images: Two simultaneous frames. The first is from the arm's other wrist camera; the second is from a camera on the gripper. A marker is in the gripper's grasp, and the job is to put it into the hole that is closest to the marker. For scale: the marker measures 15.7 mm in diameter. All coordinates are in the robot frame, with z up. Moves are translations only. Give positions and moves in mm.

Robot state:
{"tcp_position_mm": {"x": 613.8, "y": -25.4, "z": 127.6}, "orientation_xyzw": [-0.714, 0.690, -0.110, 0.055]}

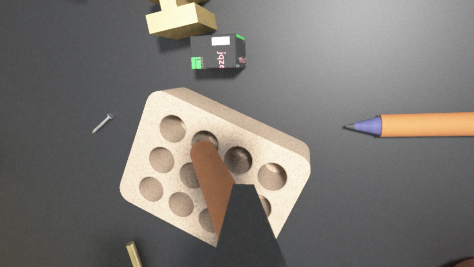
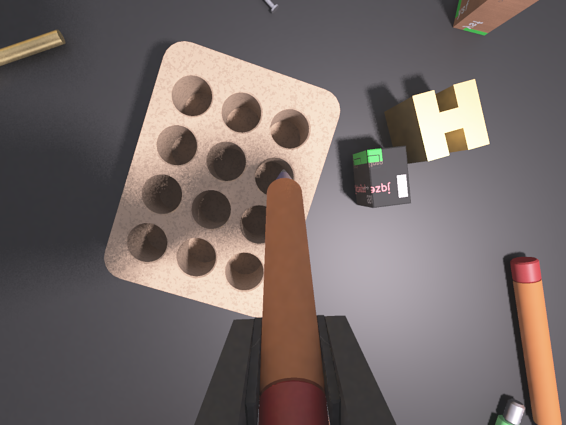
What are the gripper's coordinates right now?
{"x": 613.8, "y": -25.4, "z": 127.6}

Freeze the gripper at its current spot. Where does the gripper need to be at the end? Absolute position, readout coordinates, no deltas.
{"x": 613.8, "y": -25.4, "z": 127.6}
